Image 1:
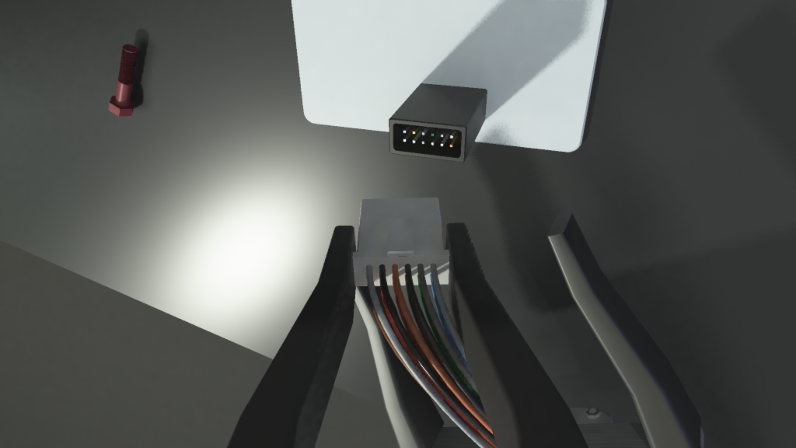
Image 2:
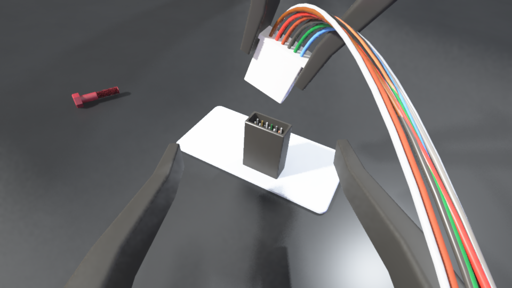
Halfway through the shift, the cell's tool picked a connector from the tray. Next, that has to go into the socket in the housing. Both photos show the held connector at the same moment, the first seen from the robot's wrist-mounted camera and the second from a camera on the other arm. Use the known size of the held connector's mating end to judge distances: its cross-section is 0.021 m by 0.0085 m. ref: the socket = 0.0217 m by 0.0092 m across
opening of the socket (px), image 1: x=426, y=140

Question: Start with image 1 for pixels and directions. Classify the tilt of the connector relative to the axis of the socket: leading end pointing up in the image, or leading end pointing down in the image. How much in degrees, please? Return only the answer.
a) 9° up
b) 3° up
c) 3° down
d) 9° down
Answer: b

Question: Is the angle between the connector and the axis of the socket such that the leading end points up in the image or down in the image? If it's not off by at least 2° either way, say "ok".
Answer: up
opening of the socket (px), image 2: x=268, y=123
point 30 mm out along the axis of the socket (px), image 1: x=396, y=185
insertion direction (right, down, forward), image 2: [-0.06, 0.73, 0.68]
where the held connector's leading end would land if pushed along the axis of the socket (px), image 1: x=426, y=166
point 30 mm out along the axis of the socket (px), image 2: x=274, y=75

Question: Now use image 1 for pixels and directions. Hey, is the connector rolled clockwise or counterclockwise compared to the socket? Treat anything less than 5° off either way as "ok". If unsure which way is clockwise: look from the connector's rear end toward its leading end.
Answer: ok
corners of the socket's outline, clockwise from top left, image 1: x=392, y=122, x=462, y=130, x=460, y=158, x=393, y=150
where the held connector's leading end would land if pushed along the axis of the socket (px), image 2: x=261, y=132
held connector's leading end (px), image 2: x=266, y=87
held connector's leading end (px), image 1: x=399, y=210
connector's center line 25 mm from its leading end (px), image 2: x=286, y=45

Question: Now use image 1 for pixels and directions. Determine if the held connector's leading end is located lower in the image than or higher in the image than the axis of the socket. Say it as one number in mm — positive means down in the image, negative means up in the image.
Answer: 8.9

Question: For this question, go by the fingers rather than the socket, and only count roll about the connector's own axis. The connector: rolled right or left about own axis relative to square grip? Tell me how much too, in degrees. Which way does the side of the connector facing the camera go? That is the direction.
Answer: 0°

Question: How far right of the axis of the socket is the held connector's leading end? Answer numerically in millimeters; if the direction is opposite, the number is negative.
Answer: 0.4

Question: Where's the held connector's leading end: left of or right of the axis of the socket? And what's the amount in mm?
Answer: right, 0.4 mm
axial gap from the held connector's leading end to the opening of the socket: 28.2 mm
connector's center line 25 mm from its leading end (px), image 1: x=401, y=269
